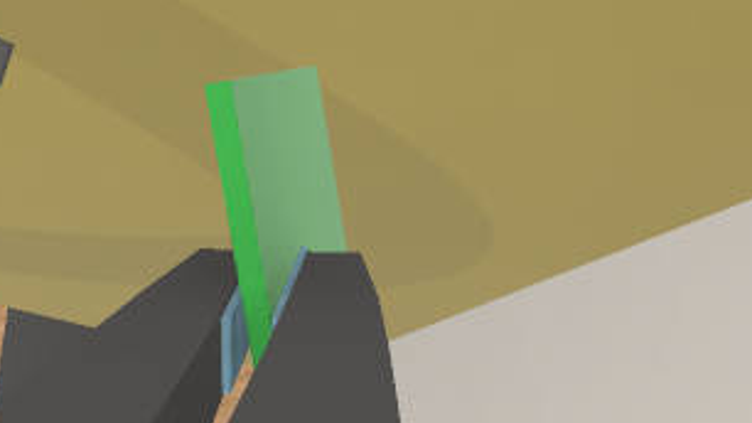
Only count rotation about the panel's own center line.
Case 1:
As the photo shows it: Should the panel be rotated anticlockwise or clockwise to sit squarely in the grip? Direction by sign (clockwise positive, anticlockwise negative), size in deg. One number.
10
